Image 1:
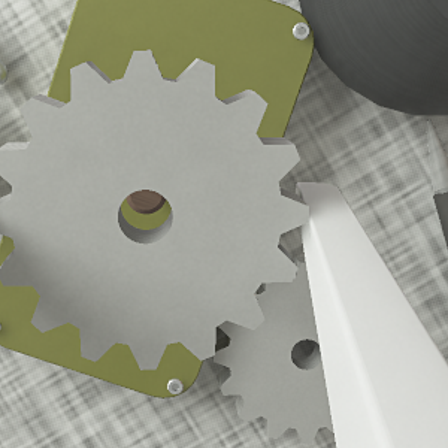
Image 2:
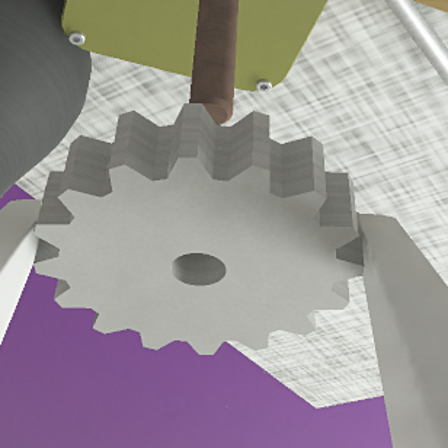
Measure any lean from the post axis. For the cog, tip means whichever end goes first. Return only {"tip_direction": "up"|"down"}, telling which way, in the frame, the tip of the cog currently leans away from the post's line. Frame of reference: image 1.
{"tip_direction": "up"}
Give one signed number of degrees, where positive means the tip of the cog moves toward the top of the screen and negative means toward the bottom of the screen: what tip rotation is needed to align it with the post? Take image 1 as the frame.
-5
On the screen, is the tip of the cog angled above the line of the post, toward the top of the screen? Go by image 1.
Yes
